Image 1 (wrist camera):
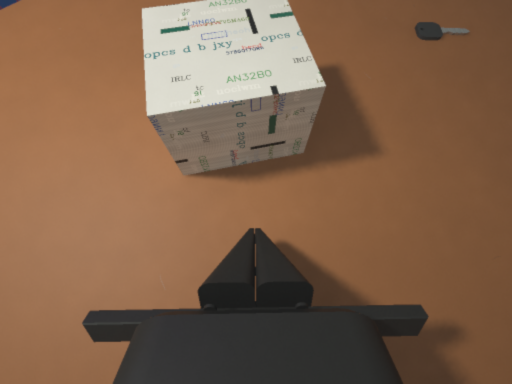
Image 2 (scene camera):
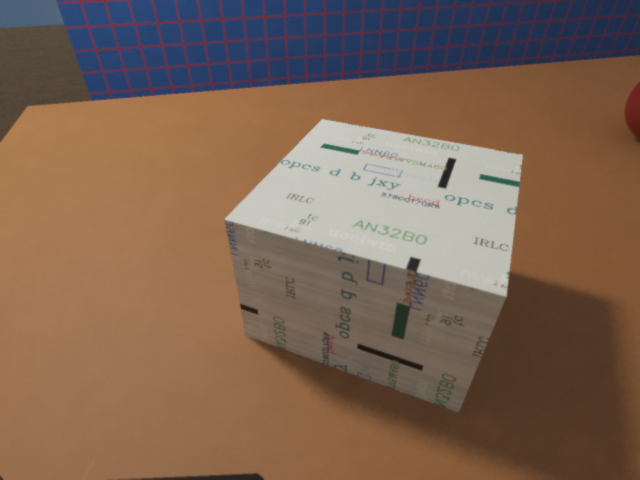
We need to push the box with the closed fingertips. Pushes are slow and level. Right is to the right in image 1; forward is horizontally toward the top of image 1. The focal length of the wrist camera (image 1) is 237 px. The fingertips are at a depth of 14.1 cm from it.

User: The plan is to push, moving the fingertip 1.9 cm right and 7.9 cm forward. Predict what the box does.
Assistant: It slides, and turns counterclockwise by about 15° (seen from above).

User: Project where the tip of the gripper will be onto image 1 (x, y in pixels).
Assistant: (281, 129)

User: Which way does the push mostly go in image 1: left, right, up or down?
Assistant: up

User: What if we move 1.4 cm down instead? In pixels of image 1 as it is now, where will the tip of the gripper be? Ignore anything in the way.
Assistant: (255, 243)

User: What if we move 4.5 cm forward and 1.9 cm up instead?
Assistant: (255, 156)

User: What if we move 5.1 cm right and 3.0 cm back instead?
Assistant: (348, 292)
